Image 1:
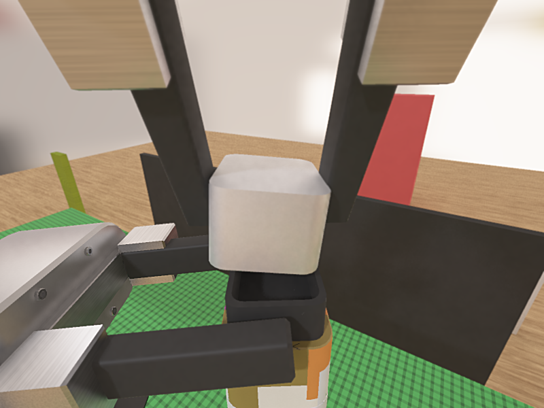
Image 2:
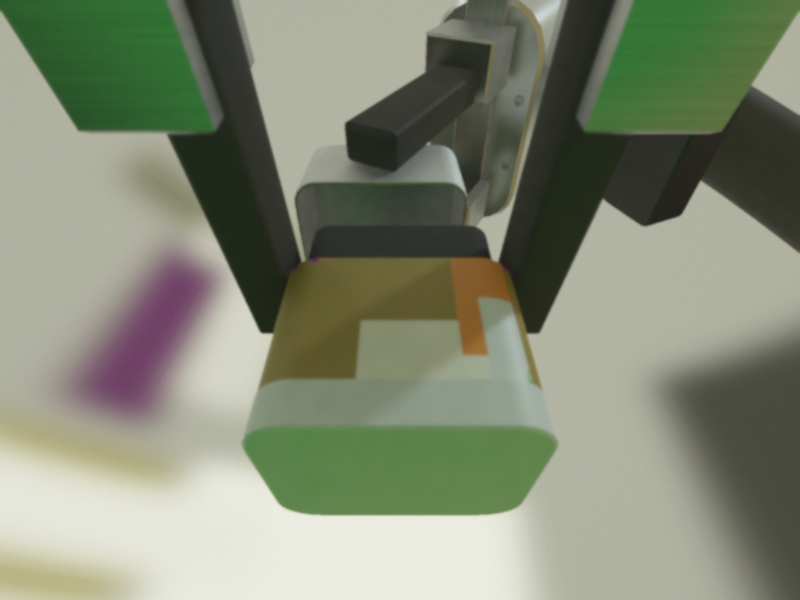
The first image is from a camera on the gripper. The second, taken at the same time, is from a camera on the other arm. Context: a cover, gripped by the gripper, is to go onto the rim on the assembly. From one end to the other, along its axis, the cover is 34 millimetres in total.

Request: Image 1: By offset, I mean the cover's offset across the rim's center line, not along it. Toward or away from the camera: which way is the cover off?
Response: Away from the camera

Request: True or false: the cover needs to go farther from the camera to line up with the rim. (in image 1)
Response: False

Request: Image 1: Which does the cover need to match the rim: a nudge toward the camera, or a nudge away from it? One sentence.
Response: It needs a nudge toward the camera.

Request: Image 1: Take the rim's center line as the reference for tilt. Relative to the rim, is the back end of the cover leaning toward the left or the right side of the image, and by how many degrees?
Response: Toward the right side, 6 degrees

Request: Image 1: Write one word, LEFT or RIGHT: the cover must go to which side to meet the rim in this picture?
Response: RIGHT

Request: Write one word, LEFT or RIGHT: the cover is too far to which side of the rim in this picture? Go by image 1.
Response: LEFT

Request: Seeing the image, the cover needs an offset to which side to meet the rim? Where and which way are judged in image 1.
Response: The right
